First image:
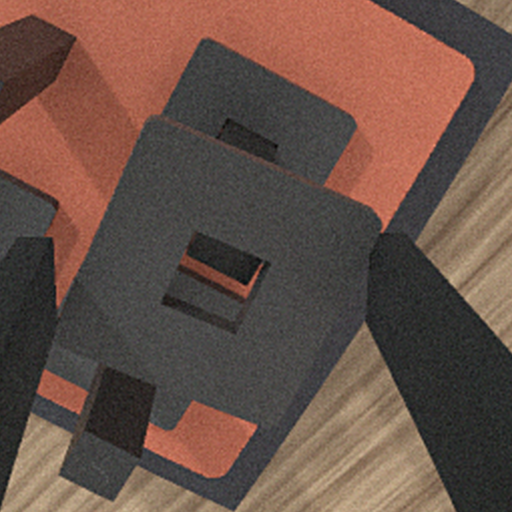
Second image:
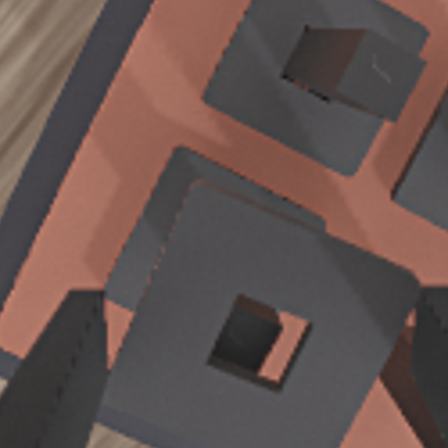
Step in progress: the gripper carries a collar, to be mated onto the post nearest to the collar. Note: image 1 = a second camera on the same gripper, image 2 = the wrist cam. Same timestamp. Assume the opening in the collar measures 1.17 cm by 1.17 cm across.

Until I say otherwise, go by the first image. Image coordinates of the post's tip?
(233,241)
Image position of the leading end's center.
(214,272)
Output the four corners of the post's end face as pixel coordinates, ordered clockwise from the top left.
(219,195), (281,228), (247,286), (185,254)
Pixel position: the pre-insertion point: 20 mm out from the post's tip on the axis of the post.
(229,293)
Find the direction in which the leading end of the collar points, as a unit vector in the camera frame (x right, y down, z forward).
[0.03, -0.24, 0.97]
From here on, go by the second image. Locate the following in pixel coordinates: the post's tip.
(238,343)
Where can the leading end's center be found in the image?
(258,333)
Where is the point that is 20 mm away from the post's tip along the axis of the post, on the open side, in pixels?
(252,393)
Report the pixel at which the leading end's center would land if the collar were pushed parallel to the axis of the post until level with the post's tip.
(254,323)
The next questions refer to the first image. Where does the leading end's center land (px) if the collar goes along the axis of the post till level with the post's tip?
(215,261)
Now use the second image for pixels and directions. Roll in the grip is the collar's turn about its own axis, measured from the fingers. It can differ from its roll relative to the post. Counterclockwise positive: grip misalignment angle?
-24.4°
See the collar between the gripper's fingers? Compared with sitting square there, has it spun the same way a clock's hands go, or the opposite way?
It has spun the same way as a clock's hands, by 24.4°.
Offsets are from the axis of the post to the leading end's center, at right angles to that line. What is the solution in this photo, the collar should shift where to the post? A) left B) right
A
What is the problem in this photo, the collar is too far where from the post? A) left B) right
B
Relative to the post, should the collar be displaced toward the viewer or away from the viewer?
Away from the viewer
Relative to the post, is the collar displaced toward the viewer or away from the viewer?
Toward the viewer
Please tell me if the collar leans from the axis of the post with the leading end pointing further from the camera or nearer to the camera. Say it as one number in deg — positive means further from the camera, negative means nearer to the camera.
0.0
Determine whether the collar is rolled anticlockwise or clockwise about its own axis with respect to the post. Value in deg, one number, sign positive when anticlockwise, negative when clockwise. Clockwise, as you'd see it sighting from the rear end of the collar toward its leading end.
3.8
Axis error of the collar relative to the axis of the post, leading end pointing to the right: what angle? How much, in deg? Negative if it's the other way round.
4.8
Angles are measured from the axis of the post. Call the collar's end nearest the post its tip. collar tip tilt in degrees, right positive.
4.8
